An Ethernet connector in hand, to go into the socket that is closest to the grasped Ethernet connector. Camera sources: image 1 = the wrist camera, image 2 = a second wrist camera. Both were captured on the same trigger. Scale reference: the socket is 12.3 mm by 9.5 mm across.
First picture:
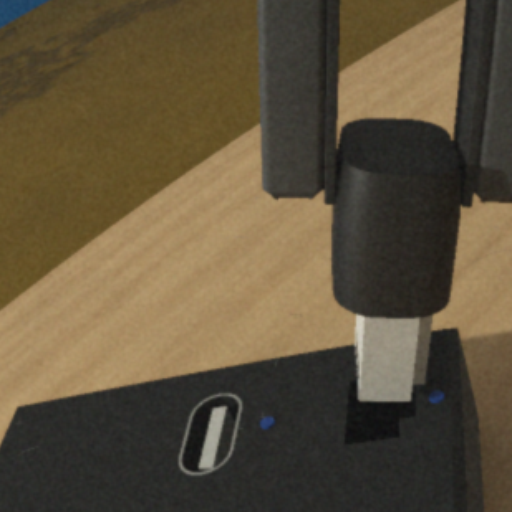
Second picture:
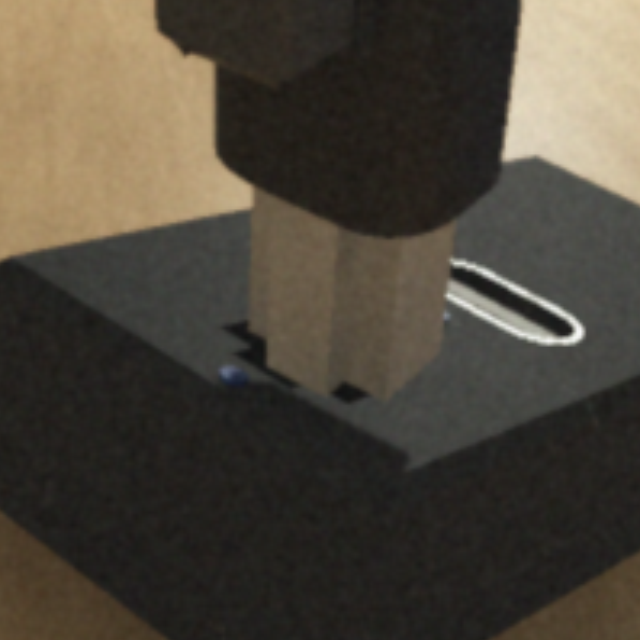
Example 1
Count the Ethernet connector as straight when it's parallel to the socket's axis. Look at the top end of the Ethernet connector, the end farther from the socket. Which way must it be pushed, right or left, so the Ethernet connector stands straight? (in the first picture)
Left
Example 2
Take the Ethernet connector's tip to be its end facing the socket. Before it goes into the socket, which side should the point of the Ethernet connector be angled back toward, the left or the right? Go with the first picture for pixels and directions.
It should be angled back toward the right.
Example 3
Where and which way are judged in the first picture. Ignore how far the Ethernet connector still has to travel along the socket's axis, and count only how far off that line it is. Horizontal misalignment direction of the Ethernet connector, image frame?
right
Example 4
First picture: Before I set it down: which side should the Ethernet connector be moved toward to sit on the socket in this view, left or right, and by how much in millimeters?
Left, 3 millimeters
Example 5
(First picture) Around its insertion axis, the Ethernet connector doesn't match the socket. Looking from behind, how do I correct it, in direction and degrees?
Clockwise by 6°
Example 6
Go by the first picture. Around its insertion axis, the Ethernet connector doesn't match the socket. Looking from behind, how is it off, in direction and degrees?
Counter-clockwise by 6°
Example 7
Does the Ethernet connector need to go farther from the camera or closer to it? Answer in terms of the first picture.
Closer to the camera, by 3 mm.
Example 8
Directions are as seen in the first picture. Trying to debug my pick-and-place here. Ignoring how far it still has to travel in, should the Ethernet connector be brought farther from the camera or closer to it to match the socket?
Closer
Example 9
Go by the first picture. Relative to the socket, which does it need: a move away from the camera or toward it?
toward
